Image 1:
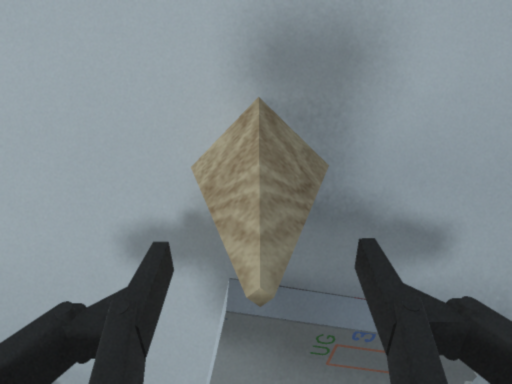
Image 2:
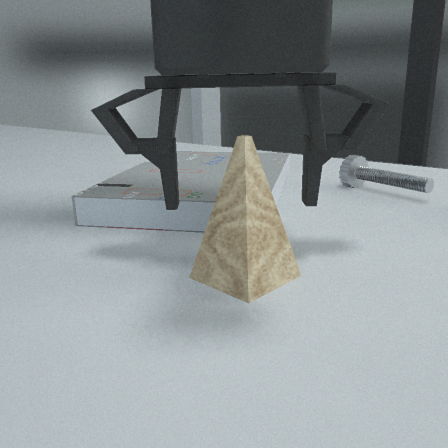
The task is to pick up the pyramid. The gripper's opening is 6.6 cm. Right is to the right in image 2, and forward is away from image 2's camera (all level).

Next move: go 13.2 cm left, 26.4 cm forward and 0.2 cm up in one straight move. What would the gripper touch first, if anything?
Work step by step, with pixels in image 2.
Path of the gripper's tip: [241, 204] to [110, 140]
Height above the table: 3.3 cm to 3.5 cm
Nothing is in the way.
Answer: Nothing
